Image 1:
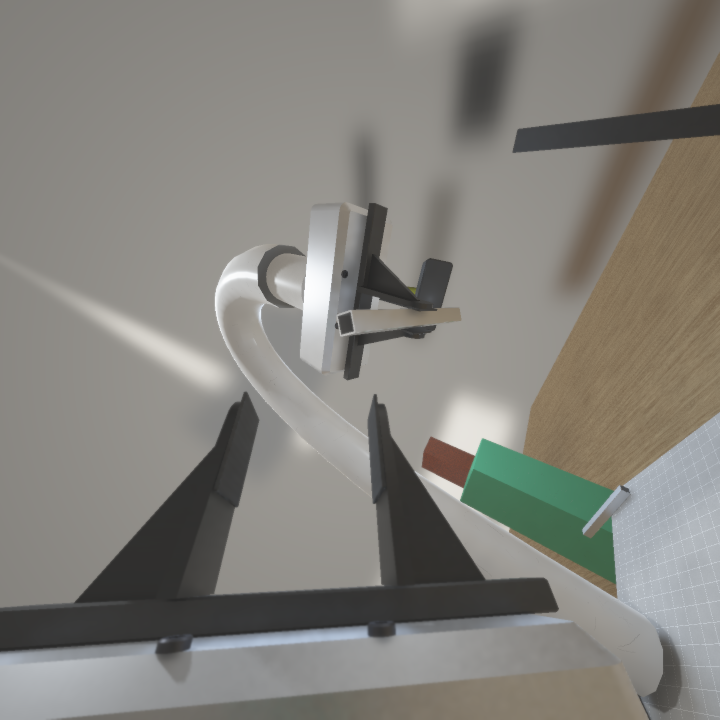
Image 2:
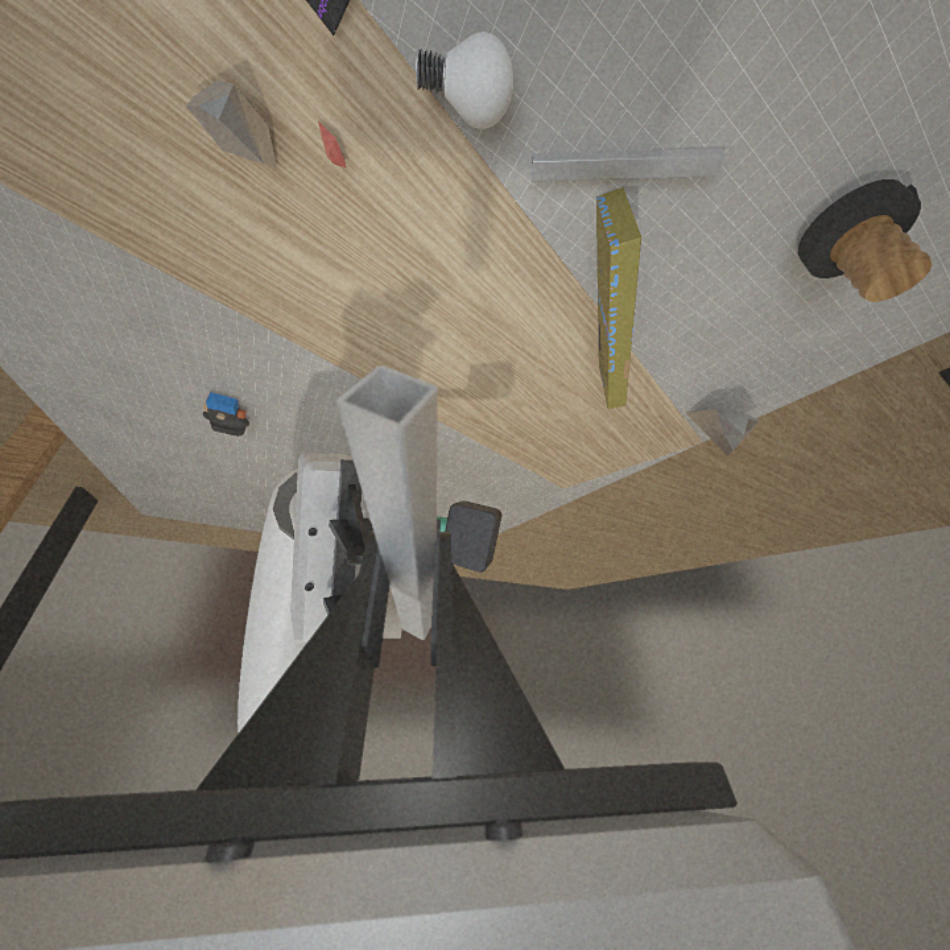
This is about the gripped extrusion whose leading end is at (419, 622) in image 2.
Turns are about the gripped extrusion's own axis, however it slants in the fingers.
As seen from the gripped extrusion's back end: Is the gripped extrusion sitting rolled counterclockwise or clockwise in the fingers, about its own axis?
clockwise
